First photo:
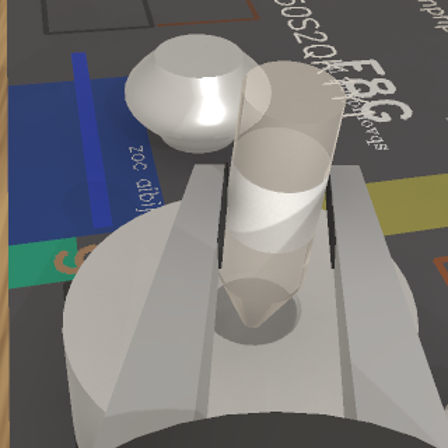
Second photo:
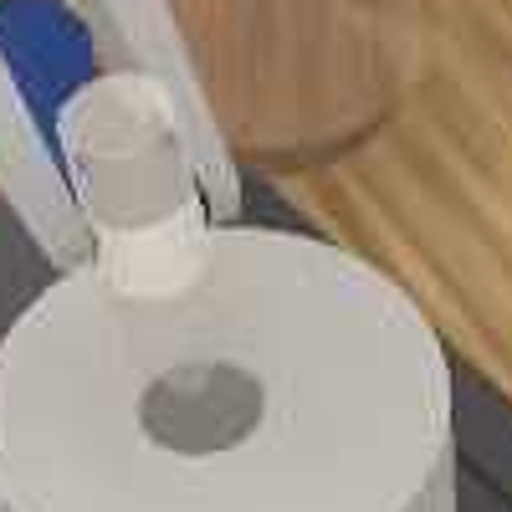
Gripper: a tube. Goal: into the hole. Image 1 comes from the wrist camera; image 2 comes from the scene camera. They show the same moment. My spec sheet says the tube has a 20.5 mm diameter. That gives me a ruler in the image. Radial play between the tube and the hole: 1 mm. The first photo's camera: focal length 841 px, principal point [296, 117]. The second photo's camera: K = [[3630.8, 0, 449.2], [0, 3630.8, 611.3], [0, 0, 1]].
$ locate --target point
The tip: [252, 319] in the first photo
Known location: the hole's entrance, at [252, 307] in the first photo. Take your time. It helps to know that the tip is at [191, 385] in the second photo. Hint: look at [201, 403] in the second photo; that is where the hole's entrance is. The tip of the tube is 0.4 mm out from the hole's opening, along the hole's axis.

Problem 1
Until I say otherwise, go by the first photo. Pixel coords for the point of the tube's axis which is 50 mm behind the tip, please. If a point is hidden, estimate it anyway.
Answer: [280, 168]
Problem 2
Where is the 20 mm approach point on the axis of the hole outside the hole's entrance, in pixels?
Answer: [256, 247]
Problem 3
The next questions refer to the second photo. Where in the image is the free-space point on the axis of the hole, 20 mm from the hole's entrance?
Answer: [191, 333]
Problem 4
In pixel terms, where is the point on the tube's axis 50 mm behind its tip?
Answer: [138, 198]
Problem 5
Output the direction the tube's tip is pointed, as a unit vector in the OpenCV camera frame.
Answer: [0.13, 0.61, 0.78]
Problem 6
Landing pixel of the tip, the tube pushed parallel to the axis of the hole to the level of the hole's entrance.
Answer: [191, 387]
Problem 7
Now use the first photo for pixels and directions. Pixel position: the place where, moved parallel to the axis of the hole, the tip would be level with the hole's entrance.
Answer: [252, 320]
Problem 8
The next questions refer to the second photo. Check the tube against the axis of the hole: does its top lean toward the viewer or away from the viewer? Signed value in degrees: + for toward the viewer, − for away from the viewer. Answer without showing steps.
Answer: -3
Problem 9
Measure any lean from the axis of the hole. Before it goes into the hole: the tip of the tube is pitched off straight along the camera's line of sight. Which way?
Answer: Toward the lens
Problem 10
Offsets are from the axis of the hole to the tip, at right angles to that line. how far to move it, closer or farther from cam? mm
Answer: closer, 4.2 mm
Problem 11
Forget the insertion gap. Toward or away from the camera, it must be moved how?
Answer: Toward the camera
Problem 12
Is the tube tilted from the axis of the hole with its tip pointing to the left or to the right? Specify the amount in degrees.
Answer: right, 5 deg
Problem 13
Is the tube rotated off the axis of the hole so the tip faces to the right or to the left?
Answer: right
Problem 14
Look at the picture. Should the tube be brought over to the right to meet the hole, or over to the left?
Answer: right
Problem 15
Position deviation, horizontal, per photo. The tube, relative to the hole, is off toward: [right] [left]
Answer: Left
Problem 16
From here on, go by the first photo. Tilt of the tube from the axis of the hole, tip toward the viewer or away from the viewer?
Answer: away
